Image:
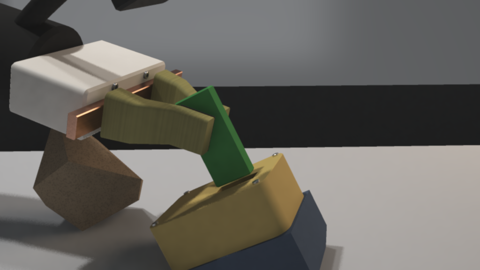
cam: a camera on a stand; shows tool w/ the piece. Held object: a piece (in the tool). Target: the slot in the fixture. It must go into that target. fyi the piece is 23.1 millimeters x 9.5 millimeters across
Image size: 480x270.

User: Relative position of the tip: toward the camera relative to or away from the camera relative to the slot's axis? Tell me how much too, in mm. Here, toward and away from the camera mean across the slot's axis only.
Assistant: Unclear from this view: probably between 12.0 mm toward and 2.0 mm away. I'd look again from closer, or from another side.

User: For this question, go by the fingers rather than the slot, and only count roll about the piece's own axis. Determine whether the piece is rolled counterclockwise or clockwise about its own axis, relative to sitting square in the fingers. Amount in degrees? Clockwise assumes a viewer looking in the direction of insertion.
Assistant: counterclockwise, 9°

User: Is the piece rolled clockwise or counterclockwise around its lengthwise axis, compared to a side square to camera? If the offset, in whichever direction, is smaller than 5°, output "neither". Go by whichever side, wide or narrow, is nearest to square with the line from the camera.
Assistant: clockwise

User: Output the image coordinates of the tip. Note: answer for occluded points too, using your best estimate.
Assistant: (236, 178)

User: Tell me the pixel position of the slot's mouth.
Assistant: (236, 182)

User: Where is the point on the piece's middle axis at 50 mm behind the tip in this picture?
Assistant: (197, 103)

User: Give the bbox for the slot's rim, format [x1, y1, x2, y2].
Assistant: [215, 171, 258, 194]

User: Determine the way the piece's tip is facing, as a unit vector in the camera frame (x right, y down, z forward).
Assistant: [0.45, 0.89, 0.10]

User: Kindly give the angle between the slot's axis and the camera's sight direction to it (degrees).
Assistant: 80°

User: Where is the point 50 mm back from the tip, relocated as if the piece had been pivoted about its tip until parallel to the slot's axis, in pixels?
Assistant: (197, 103)

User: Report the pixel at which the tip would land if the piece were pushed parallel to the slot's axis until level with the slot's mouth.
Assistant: (237, 182)
